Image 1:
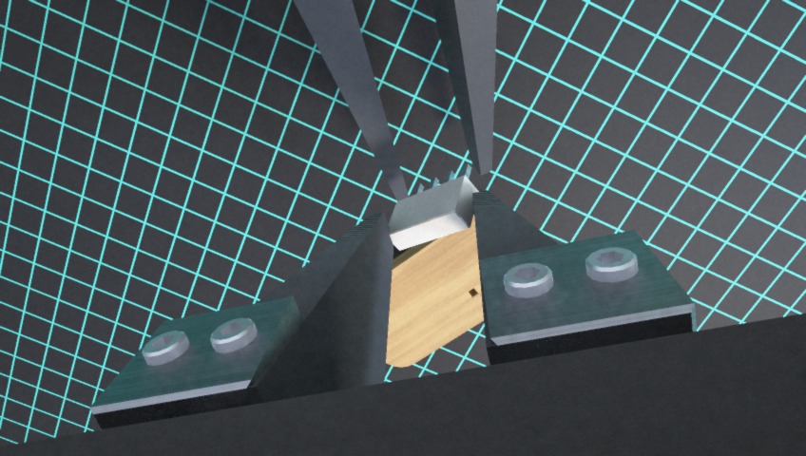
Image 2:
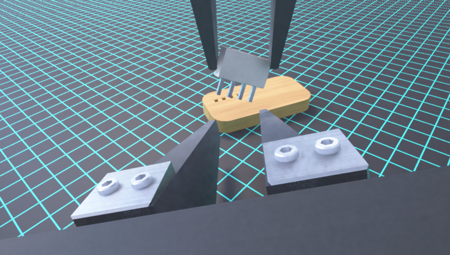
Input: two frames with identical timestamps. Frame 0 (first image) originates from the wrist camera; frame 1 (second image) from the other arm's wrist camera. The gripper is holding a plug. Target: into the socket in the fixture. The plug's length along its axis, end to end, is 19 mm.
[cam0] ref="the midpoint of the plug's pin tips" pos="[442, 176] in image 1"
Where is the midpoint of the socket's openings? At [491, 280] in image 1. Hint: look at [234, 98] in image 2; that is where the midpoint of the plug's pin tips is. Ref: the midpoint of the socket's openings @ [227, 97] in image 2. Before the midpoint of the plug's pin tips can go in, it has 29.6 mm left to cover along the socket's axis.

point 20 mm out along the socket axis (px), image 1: [496, 311]
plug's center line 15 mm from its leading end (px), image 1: [429, 219]
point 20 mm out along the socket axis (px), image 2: [226, 68]
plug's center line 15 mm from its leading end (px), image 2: [244, 63]
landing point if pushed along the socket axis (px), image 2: [235, 149]
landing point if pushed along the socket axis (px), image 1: [442, 148]

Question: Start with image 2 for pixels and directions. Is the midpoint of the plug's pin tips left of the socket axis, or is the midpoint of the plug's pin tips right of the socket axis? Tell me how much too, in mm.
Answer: right, 3.1 mm

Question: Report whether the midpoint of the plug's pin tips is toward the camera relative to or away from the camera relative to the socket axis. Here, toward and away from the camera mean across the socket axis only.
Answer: toward

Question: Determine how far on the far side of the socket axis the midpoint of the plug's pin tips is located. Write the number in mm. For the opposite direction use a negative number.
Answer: -47.5

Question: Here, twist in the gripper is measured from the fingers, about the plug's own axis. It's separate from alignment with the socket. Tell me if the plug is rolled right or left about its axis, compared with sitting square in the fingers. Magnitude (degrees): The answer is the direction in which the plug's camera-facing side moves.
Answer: right, 24 deg

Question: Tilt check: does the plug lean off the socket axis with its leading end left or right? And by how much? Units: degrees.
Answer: left, 19 deg

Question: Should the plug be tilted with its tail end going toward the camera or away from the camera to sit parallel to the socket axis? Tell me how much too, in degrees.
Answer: toward, 22 deg

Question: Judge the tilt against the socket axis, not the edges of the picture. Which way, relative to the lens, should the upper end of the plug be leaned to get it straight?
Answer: Toward the lens
